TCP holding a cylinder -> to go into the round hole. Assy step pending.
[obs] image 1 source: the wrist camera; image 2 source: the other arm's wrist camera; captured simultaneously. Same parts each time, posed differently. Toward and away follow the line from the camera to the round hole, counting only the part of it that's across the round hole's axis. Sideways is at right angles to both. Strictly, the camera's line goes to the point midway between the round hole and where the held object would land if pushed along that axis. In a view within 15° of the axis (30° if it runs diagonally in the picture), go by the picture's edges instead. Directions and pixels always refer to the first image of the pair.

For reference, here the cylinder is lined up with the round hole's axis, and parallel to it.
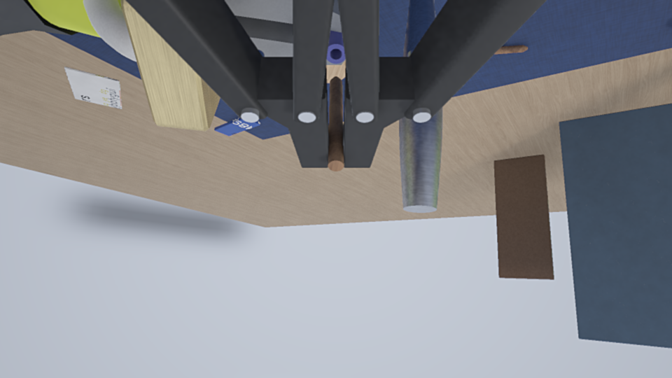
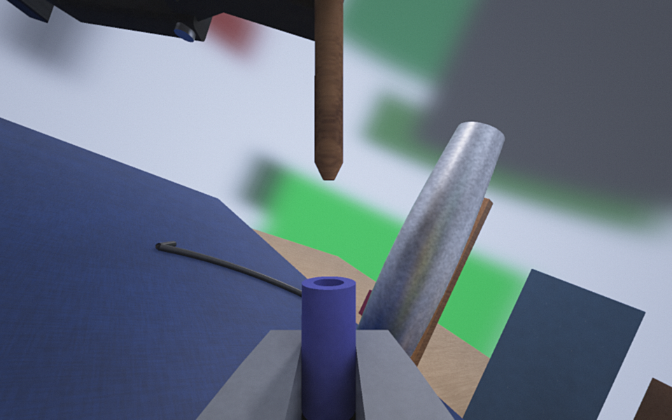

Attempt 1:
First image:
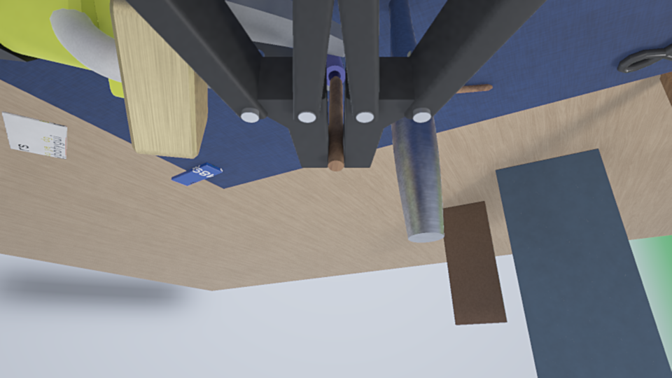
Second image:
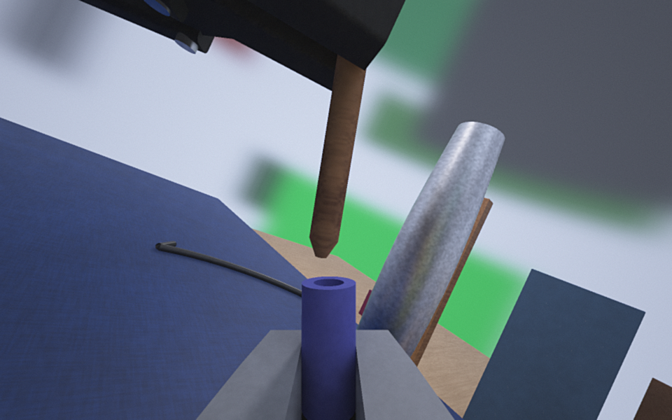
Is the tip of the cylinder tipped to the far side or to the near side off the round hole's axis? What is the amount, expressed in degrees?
Near side, 6°
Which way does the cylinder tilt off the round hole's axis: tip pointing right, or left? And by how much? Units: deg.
Right, 9°
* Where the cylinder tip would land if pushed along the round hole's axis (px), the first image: [334, 73]

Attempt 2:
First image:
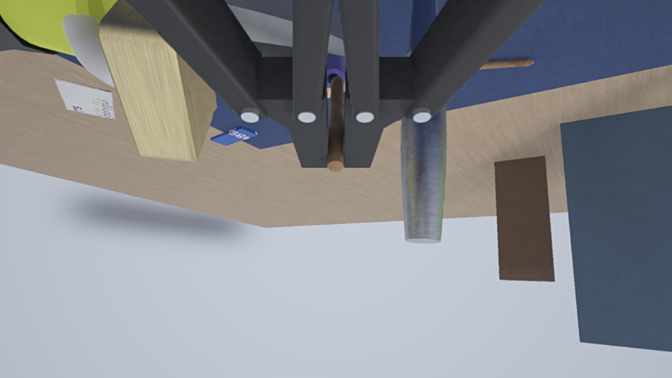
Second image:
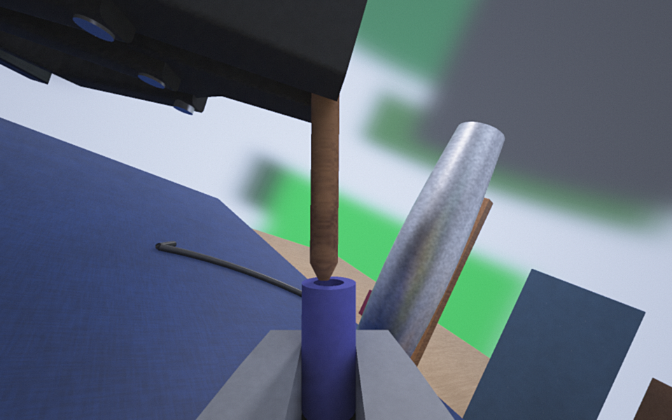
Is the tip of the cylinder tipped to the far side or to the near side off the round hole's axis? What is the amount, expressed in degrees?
0°
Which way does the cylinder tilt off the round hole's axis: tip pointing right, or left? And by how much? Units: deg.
Right, 1°
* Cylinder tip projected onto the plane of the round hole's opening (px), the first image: [337, 77]

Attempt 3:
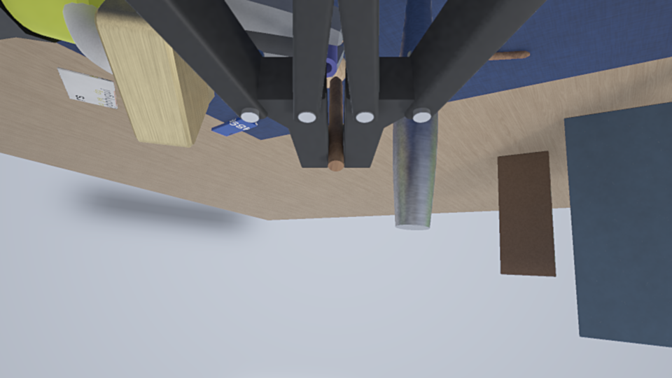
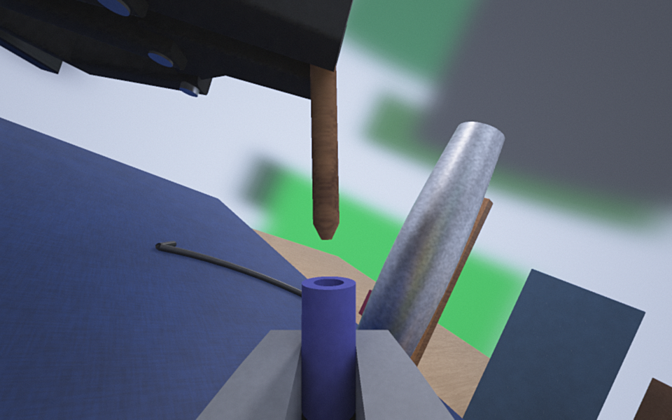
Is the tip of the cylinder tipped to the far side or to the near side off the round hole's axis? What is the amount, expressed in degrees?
Far side, 1°
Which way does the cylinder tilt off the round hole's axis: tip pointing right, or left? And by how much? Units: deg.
Left, 1°
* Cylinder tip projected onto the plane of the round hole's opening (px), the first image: [336, 68]

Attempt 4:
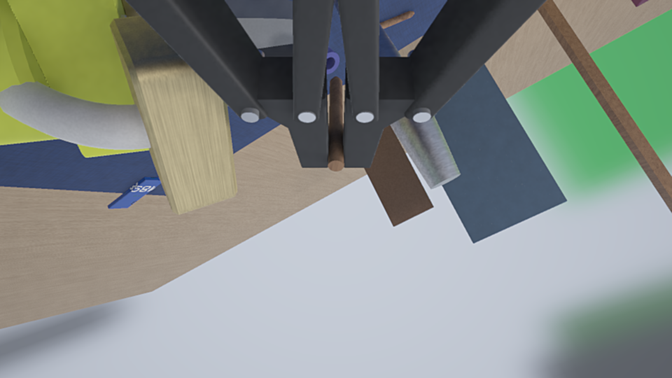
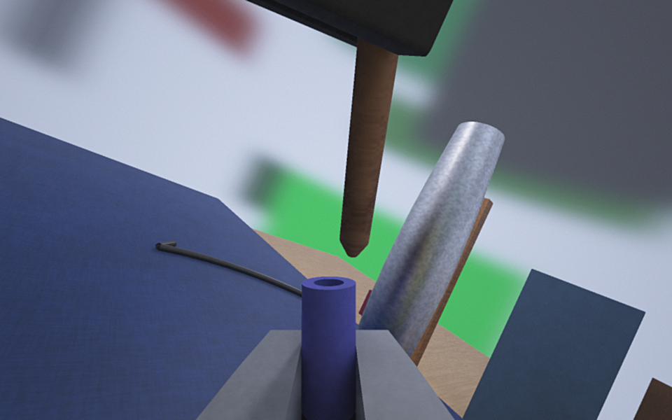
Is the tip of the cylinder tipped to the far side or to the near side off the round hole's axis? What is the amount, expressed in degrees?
Far side, 20°
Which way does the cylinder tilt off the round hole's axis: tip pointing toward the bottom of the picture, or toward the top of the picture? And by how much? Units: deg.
Up, 24°
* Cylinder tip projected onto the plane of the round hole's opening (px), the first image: [329, 72]

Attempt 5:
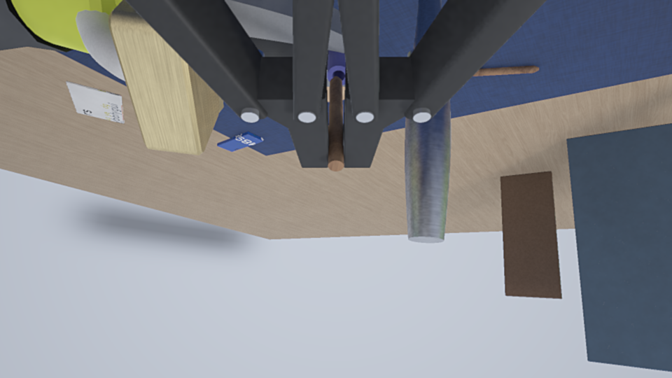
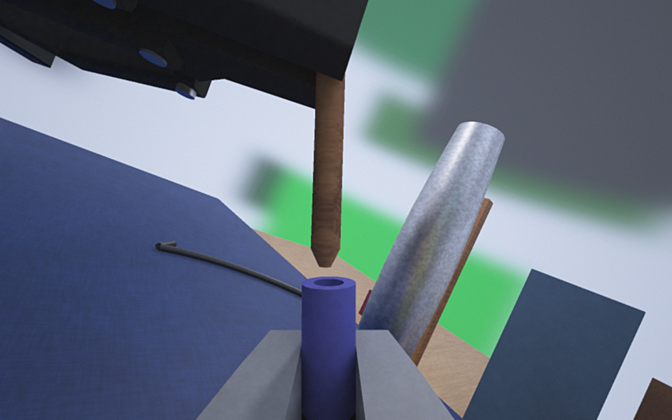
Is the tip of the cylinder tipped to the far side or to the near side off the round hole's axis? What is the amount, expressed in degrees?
Near side, 2°
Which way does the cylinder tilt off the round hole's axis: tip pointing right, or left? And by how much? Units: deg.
Left, 1°
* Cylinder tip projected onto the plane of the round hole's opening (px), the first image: [336, 74]
